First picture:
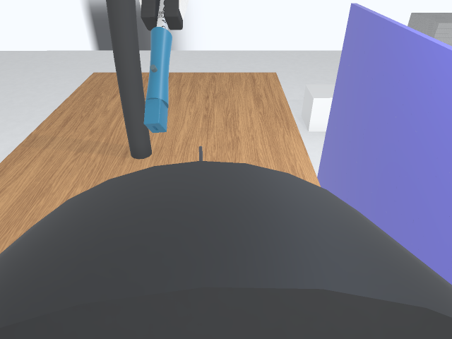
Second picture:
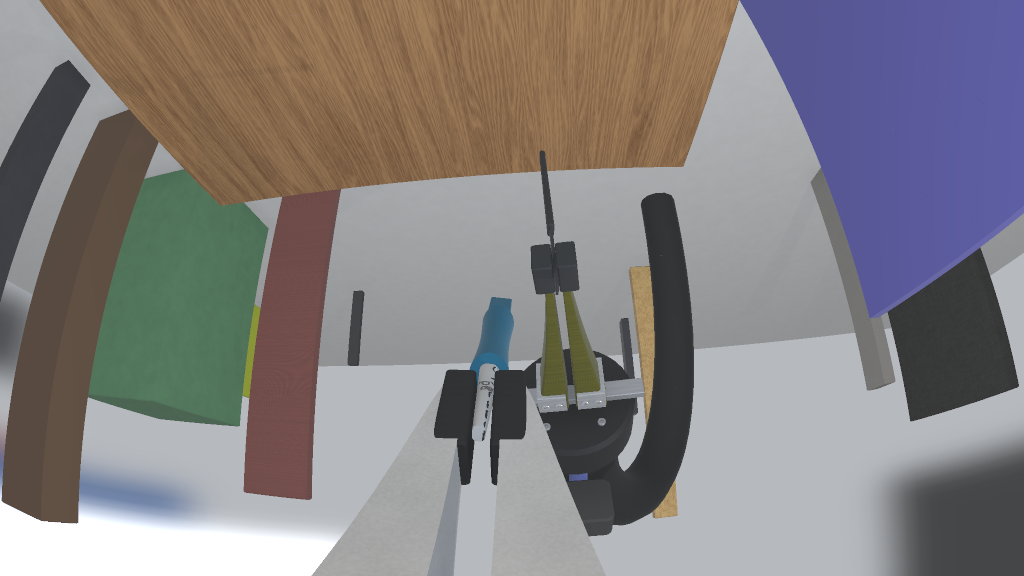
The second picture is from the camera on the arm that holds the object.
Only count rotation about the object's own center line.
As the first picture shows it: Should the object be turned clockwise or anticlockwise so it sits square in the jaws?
Clockwise

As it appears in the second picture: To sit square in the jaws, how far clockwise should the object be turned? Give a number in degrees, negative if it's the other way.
-6
